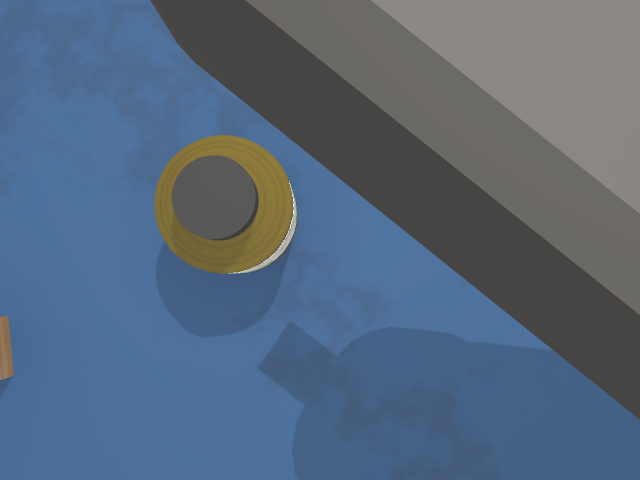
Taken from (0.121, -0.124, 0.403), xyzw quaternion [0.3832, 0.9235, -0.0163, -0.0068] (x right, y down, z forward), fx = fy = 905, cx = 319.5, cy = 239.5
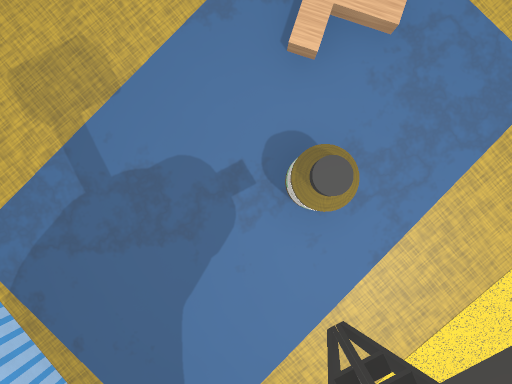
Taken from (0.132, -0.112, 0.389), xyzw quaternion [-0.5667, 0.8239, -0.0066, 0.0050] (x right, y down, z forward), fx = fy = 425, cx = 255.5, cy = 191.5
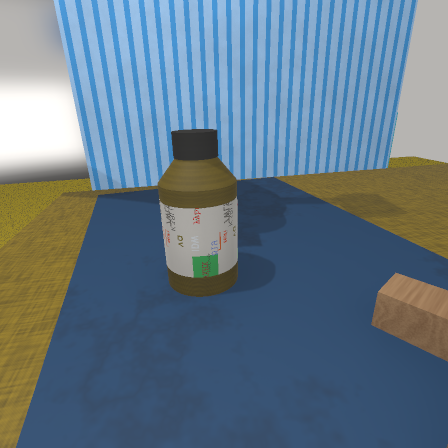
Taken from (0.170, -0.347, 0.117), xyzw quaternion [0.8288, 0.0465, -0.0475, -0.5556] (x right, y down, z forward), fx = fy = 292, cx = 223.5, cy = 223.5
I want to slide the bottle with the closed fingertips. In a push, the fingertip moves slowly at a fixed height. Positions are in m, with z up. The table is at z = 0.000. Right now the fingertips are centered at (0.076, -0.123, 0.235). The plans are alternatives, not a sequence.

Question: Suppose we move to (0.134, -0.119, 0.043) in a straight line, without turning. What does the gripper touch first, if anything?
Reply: Nothing

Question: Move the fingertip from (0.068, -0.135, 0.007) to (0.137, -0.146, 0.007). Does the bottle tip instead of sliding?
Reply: No

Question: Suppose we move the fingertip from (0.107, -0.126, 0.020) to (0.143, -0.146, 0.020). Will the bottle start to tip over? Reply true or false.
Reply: false

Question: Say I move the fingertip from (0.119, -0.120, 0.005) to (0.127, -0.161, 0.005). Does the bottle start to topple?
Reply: No
